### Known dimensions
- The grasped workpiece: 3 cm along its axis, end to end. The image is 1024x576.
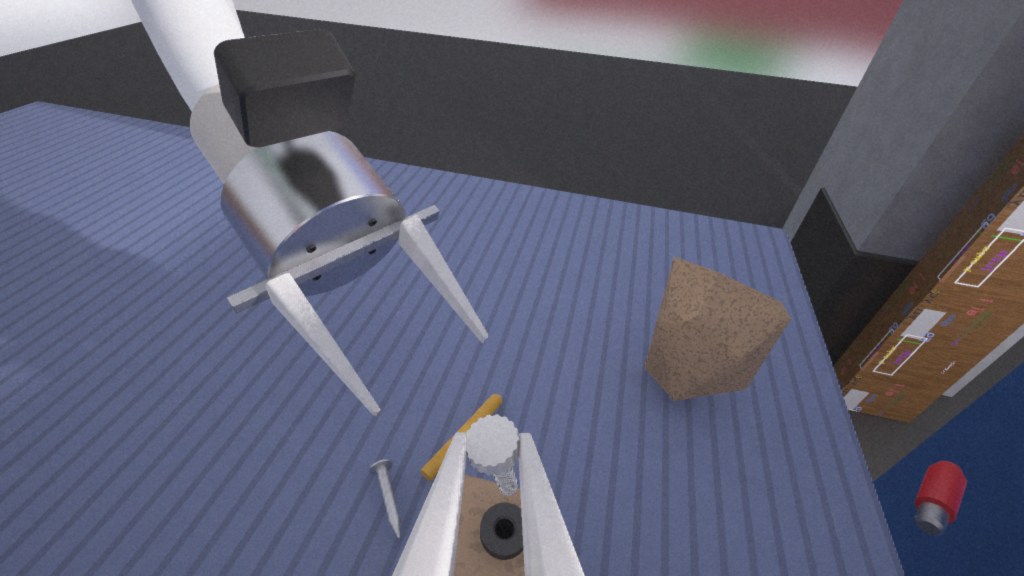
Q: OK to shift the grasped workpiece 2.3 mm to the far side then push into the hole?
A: Not yet. Tilt the grasped workpiece's rear end 10° right and 3° to the far side, pivoting on its bottom. Then make that move, and guide it straight in.
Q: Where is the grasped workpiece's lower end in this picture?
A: [508, 485]
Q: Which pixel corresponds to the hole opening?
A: [504, 527]
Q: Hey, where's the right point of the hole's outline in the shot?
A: [514, 528]
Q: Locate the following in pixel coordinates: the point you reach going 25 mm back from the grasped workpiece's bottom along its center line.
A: [494, 447]
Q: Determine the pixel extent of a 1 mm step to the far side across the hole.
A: 2.9
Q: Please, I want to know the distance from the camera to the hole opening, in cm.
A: 18.7 cm
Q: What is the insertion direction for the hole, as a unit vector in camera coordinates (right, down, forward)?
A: [-0.05, 0.75, 0.66]
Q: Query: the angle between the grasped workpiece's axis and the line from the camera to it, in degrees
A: 24°
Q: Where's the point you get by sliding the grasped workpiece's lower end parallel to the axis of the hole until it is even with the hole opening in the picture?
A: [504, 534]
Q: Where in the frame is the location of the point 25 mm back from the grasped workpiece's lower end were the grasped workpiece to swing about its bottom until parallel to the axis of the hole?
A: [511, 443]
